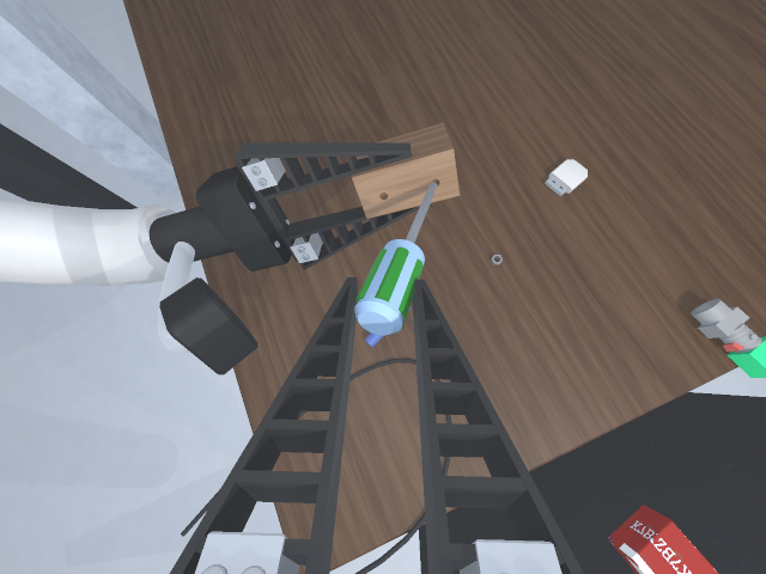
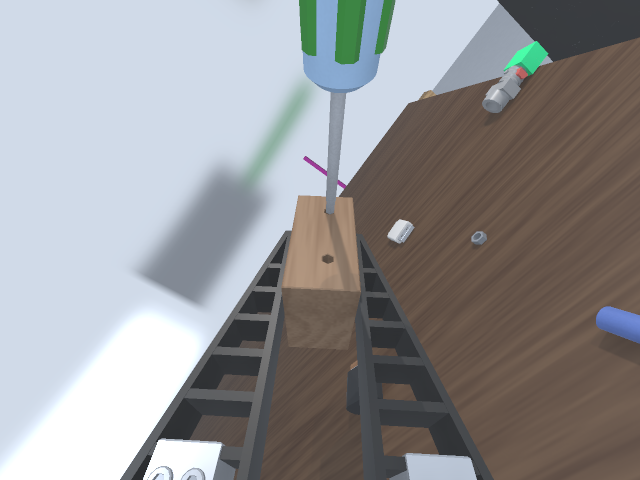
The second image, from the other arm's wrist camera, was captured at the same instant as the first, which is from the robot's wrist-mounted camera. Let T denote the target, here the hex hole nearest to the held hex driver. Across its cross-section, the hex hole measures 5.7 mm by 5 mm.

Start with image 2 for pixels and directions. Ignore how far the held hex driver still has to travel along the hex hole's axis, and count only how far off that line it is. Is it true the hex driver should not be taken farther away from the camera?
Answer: No
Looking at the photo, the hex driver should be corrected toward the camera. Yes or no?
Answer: No
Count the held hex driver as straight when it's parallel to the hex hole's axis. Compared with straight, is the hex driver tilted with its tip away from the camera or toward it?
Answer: It's tilted with its tip away from the camera.
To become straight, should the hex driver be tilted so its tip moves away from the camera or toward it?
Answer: It should be tilted so its tip moves toward the camera.
